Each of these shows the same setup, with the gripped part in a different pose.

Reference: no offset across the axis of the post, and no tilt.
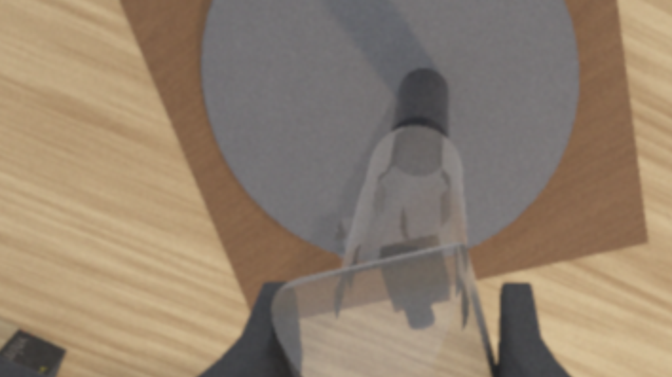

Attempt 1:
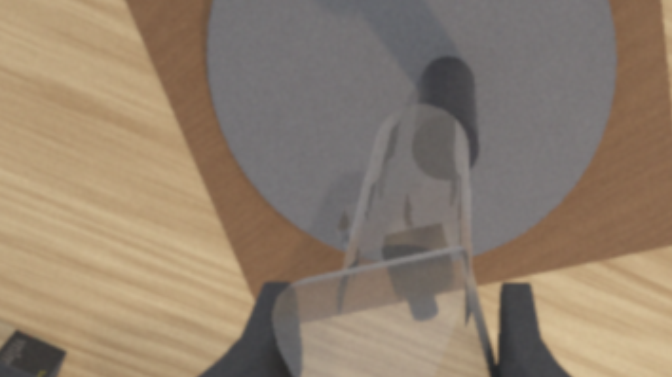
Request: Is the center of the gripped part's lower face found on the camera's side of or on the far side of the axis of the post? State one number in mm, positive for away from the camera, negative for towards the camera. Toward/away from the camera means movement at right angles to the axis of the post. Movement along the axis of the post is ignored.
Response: 0.6
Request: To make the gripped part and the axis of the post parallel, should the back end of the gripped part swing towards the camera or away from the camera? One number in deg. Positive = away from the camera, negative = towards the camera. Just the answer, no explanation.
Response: -2
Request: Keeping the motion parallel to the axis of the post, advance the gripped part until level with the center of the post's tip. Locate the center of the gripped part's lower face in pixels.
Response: (421, 149)

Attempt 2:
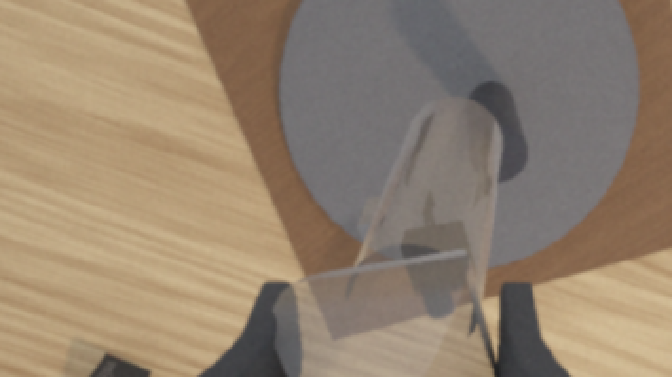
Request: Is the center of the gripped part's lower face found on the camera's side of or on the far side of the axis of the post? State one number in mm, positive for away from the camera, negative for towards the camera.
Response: -13.7
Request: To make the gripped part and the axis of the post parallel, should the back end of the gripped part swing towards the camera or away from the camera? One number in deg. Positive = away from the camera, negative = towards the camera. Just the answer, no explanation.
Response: -6
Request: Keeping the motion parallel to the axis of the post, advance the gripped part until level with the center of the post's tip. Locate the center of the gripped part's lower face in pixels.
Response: (454, 109)

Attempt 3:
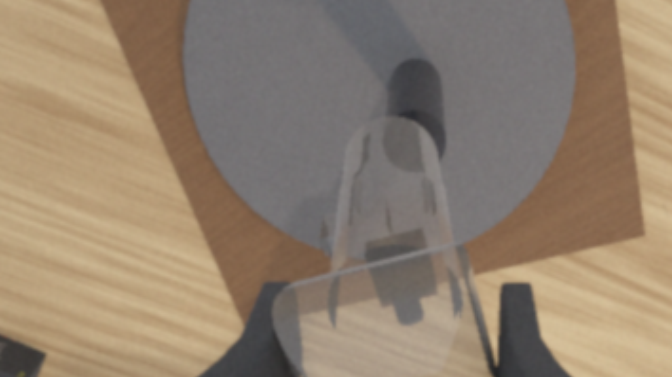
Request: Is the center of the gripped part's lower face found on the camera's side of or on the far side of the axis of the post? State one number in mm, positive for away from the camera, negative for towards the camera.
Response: 1.4
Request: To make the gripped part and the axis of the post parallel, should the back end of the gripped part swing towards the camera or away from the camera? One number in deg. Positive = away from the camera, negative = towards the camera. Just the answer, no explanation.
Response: -1
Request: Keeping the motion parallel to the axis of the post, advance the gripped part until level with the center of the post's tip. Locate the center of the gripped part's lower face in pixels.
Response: (393, 146)

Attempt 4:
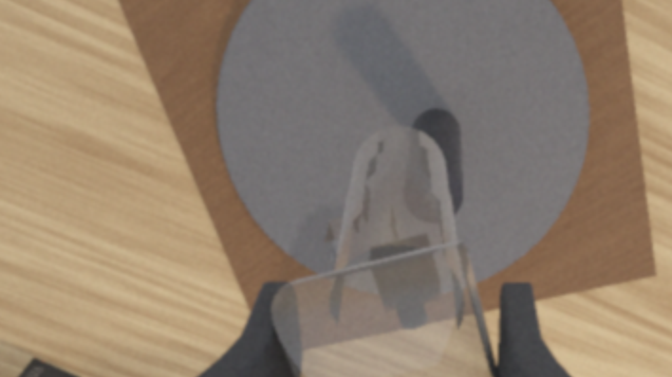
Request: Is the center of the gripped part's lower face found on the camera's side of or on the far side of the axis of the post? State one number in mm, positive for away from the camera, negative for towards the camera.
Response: -11.4
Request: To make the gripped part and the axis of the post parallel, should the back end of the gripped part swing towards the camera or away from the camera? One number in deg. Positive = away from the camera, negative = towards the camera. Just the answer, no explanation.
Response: 1
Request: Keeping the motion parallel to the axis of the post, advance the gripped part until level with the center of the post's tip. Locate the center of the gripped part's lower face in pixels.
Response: (403, 150)

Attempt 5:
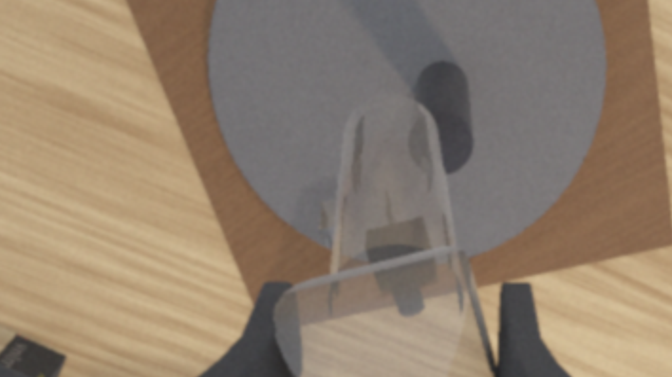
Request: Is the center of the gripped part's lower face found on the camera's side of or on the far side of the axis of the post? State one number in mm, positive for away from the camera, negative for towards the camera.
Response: -1.8
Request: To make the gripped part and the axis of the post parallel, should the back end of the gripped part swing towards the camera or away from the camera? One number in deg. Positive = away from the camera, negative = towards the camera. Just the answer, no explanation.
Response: -5
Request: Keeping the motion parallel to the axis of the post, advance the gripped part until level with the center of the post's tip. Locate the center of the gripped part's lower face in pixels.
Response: (393, 130)

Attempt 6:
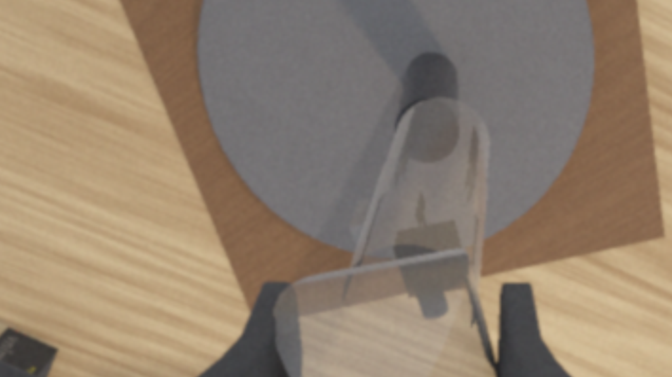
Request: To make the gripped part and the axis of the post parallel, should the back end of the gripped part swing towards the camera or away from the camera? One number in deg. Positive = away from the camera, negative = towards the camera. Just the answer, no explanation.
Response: -6
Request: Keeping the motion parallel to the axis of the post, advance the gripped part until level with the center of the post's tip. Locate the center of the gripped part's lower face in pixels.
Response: (442, 132)

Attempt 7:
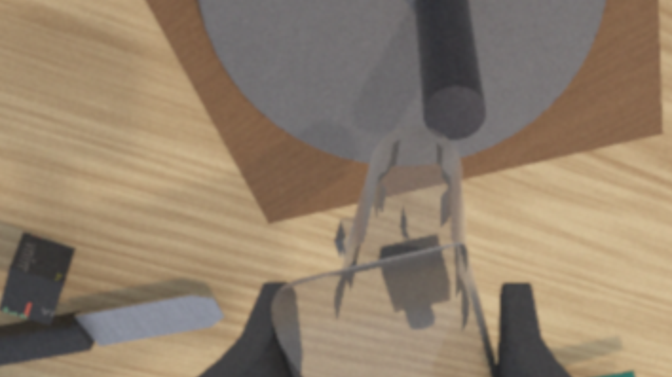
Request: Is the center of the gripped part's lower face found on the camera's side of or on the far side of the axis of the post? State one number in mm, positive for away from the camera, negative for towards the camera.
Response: 2.0
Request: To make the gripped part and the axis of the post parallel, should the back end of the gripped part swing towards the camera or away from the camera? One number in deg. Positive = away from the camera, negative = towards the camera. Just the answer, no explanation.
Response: 20
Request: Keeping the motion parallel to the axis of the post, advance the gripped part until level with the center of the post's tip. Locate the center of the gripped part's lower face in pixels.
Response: (413, 125)
